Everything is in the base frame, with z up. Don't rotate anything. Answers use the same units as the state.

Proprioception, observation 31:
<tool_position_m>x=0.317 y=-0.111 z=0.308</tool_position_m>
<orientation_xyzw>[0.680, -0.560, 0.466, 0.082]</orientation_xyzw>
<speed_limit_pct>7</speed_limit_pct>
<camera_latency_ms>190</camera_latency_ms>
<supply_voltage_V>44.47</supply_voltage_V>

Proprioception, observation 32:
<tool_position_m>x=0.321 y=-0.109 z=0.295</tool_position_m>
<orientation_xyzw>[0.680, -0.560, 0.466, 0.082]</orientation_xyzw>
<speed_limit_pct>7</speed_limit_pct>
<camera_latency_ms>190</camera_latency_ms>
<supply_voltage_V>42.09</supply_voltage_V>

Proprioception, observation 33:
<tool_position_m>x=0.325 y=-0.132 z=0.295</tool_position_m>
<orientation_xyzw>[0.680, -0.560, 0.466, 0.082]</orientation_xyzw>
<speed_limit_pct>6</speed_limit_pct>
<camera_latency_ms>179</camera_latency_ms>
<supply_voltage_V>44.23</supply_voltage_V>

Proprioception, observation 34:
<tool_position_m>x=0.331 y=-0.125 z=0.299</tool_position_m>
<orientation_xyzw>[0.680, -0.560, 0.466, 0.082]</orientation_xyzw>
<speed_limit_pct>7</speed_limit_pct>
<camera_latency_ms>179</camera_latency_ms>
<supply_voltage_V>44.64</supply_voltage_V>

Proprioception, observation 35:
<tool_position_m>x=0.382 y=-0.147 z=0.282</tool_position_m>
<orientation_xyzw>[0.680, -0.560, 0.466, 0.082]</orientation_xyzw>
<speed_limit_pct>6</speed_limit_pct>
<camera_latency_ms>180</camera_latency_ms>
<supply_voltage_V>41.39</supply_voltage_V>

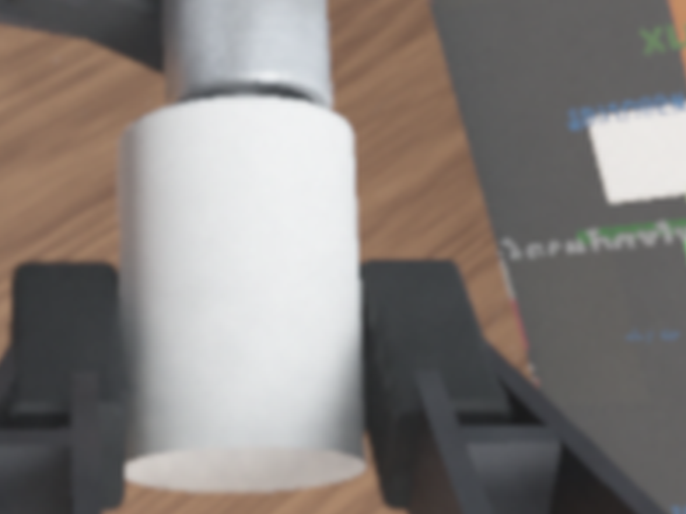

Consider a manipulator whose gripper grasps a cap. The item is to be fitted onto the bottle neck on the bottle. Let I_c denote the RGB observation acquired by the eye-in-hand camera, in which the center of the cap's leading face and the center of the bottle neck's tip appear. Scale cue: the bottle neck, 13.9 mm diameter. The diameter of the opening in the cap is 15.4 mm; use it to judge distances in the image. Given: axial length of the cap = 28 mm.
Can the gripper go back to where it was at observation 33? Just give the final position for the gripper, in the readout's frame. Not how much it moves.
x=0.325 y=-0.132 z=0.295

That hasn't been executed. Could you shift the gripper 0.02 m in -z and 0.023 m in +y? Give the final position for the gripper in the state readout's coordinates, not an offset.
x=0.382 y=-0.124 z=0.262

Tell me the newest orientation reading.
[0.680, -0.560, 0.466, 0.082]
